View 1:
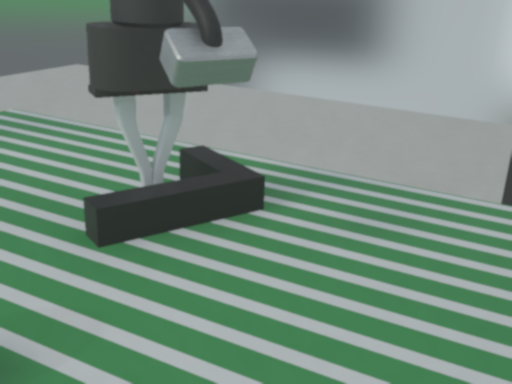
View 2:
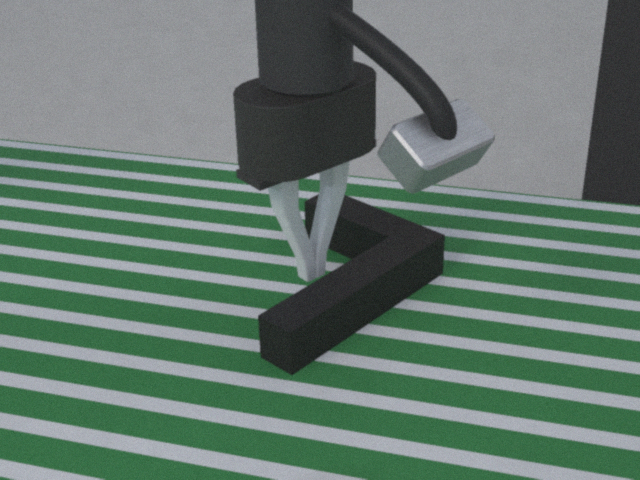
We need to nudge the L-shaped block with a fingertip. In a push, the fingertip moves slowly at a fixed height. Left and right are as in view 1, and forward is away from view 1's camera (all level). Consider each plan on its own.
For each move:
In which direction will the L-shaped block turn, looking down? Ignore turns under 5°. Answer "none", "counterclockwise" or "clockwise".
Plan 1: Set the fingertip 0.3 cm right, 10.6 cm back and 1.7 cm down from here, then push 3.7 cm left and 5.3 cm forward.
clockwise
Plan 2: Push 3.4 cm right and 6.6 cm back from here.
counterclockwise
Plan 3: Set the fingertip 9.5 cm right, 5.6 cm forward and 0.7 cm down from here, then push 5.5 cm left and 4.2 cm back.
none
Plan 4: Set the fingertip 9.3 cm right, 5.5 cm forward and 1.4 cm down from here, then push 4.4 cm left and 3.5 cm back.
none
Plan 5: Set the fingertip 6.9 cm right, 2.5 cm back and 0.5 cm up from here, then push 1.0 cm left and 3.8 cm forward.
counterclockwise
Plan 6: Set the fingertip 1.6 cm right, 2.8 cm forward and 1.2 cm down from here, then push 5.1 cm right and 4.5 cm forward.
clockwise
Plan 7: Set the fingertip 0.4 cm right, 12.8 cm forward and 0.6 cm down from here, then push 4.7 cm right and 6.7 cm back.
clockwise
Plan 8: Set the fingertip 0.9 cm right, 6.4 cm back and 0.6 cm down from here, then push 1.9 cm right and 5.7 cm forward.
clockwise
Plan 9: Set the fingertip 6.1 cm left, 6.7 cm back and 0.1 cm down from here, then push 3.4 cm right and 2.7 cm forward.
none
